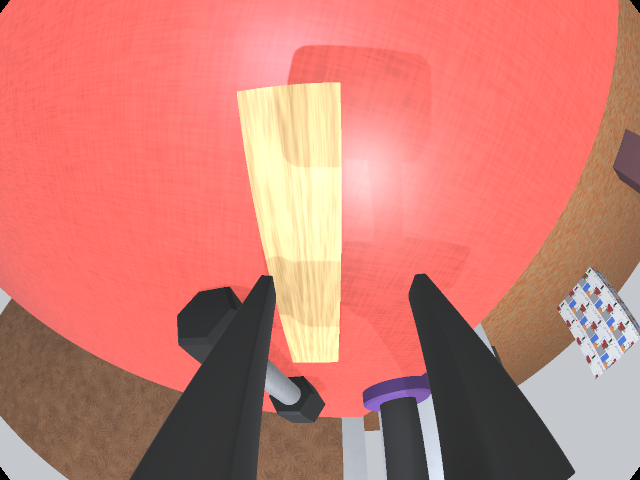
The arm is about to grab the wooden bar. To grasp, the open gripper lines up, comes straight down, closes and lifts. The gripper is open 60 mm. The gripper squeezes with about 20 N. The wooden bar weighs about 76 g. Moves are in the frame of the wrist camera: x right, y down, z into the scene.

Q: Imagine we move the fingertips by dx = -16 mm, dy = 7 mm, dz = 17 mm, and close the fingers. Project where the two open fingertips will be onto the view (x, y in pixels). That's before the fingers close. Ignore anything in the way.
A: (250, 291) and (368, 292)

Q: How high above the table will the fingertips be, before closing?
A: 24 mm

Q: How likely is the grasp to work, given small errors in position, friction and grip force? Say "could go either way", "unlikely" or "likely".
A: unlikely

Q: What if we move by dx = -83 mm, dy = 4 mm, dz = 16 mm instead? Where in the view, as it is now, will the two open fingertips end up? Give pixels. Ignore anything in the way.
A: (147, 279) and (237, 286)

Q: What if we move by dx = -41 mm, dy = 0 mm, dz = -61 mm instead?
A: (88, 316) and (317, 351)

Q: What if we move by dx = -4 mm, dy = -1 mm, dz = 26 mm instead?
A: (276, 275) and (387, 275)

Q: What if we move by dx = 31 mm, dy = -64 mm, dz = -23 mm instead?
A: (352, 117) and (489, 136)
